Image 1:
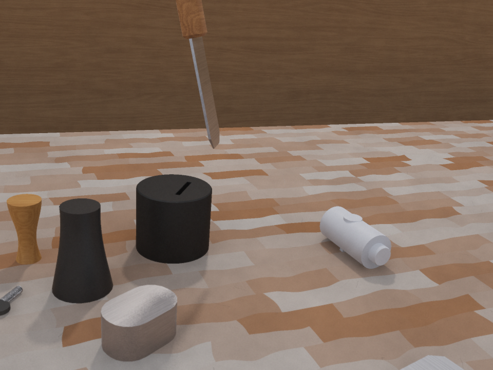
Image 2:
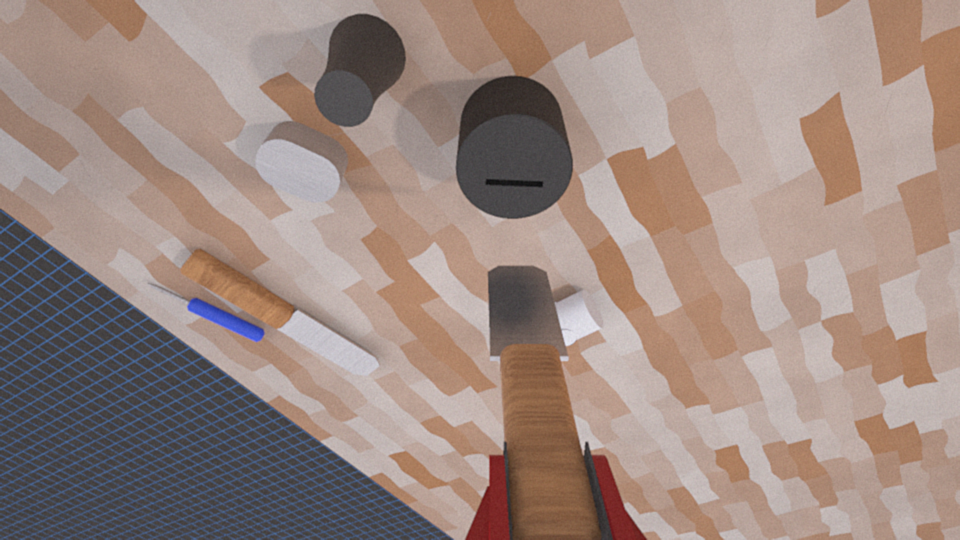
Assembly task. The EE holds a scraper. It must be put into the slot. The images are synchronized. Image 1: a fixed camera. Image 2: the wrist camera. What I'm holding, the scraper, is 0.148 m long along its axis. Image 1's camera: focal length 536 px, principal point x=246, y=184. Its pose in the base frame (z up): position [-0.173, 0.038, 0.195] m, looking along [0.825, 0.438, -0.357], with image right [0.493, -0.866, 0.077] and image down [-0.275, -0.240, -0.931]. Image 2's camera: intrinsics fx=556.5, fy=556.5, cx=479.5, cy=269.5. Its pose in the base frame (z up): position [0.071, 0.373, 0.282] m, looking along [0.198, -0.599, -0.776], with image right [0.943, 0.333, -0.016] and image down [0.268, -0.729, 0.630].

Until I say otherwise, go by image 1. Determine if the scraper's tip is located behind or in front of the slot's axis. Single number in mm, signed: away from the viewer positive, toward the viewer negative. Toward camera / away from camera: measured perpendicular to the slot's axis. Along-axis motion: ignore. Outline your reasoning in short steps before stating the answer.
Image 1: tip at x=216, y=145, slot at x=183, y=188
Image 2: tip at x=516, y=266, slot at x=514, y=183
Let g be the gap along the axis, d the offset away from image 1's camera, and s the offset to the right in image 1
s ≈ 22.0 mm
In image 1 it looks 30.7 mm out along the axis: 0.93 g + 0.37 d - 0.01 s = 30.7
In image 2 it looks -1.7 mm across the axis (right is positive): 0.99 d + 0.15 s = -1.7
Solving: g = 35.3 mm, d = -5.1 mm
=> -5.1
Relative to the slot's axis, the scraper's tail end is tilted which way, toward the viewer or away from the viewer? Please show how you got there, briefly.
If it were straight, the scraper would be seen about 73° from end-on
It's seen about 77° from end-on
Its tail end leans 77 - 73 = 4° away from the viewer, so its tip points toward the viewer
=> away
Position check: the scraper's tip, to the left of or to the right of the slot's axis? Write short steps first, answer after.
Tip at x=216, y=145, slot at x=183, y=188
Gap along the axis ≈ 35.3 mm
Pushed straight in, it lands at x=213, y=192
Its miss has a component of 30.1 px to the right
Scale that way ≈ 1.37 px/mm
Offset = 30.1 / 1.37 = 22.0 mm
=> right
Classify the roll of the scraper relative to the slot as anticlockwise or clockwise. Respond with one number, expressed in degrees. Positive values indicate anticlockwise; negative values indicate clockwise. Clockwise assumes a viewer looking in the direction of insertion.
2
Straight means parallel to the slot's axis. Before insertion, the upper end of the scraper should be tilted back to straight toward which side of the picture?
Right
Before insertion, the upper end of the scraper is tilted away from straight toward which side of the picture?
Left
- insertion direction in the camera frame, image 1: [-0.08, 0.93, 0.36]
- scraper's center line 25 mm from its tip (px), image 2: x=519, y=291
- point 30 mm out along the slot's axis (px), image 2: x=516, y=218
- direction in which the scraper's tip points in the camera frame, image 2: [0.00, -0.42, 0.91]
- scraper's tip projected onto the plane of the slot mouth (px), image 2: x=513, y=222
